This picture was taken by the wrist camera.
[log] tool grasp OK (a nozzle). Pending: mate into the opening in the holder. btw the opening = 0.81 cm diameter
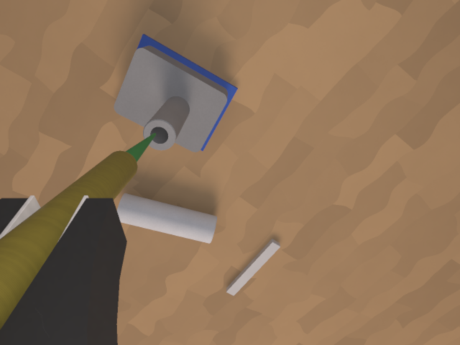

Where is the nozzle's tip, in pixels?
(154, 134)
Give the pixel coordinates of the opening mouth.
(159, 135)
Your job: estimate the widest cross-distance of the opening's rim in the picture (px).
19 px
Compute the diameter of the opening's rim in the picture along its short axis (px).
16 px
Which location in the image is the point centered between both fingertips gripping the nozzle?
(70, 217)
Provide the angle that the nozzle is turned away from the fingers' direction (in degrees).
19 degrees
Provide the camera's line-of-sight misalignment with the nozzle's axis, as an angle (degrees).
18 degrees
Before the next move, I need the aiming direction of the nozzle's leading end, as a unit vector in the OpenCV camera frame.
[-0.02, -0.34, 0.94]
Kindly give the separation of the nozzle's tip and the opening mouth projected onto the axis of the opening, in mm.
8 mm
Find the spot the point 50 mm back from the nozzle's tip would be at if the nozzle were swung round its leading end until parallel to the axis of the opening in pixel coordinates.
(112, 193)
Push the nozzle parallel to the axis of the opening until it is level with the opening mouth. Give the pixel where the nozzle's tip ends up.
(159, 128)
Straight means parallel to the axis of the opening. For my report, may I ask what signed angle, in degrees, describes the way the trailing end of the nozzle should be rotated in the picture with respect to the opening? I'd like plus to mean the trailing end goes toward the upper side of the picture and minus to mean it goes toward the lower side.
-7°
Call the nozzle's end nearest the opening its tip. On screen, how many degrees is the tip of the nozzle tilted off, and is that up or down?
7°, down
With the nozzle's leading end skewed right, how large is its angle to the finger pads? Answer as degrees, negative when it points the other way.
-1
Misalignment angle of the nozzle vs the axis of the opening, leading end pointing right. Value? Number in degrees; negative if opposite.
-1
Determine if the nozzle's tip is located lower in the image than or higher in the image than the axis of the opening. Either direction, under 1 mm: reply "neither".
Higher
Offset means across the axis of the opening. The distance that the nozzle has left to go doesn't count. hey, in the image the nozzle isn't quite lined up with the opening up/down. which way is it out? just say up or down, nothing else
up
